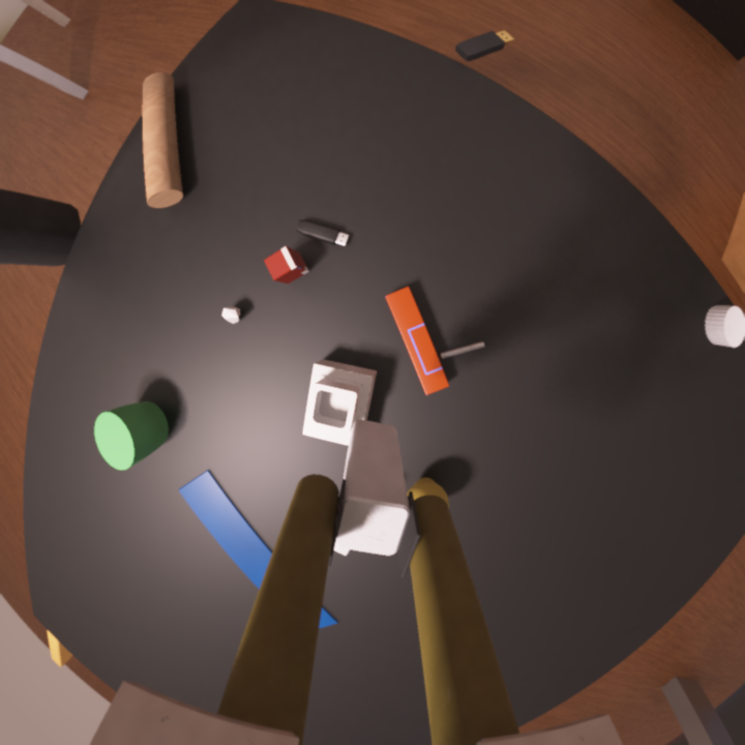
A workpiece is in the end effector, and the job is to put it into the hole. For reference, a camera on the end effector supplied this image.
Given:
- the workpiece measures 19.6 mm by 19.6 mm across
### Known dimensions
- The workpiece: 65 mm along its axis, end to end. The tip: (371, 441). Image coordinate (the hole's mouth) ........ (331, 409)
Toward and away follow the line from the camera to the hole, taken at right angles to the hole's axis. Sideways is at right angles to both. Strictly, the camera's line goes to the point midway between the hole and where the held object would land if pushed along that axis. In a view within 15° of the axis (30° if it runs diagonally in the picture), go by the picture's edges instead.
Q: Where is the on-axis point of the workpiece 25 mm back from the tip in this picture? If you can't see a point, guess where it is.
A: (371, 467)

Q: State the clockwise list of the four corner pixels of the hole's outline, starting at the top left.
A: (317, 389), (351, 396), (344, 429), (311, 421)

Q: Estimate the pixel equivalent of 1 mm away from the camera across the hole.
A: 1.6

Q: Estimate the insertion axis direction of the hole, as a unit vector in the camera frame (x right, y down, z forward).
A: [0.11, -0.16, 0.98]

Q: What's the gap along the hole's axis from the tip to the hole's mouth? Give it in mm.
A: 46.0 mm

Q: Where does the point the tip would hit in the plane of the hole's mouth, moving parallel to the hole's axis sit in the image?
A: (380, 414)

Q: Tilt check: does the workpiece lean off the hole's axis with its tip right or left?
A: left

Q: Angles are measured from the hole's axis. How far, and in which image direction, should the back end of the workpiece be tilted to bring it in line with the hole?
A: 7° to the left

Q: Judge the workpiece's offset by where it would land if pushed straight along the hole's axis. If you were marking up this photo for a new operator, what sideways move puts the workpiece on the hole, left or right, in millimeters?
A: Left, 26.3 mm
